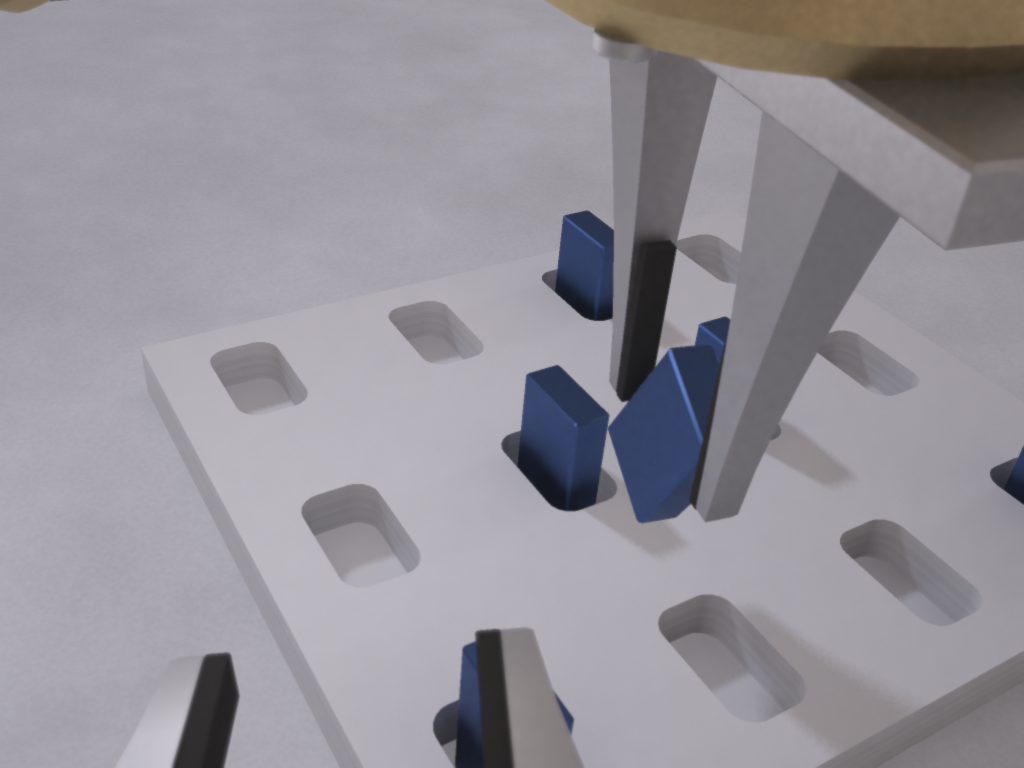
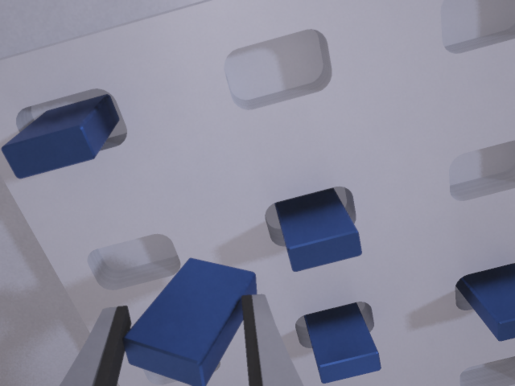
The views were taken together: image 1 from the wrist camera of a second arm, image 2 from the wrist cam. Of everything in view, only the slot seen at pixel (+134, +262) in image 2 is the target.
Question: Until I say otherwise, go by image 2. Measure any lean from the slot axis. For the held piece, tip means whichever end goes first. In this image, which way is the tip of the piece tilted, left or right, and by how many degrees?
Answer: Right, 25 degrees

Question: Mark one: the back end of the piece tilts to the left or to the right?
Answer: left

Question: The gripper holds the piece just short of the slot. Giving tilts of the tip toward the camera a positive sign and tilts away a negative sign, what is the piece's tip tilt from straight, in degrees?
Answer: +10°

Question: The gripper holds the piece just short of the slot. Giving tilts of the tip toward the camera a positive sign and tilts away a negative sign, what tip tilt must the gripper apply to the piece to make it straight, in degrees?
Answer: -10°

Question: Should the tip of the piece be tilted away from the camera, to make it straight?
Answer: Yes

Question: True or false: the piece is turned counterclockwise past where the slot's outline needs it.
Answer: False

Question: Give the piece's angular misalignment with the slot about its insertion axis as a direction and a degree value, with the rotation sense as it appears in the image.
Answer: clockwise 11 deg

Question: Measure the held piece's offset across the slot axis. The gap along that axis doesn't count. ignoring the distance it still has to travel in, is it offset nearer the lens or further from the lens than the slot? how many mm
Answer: nearer the lens, 10.1 mm

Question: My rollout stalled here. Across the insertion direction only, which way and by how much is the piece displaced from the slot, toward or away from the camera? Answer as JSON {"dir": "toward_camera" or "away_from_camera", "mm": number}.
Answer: {"dir": "toward_camera", "mm": 10.1}

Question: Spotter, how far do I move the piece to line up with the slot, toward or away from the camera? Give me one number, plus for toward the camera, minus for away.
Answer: -10.1 mm

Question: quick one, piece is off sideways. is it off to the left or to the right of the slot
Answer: to the right

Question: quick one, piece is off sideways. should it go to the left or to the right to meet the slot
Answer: to the left
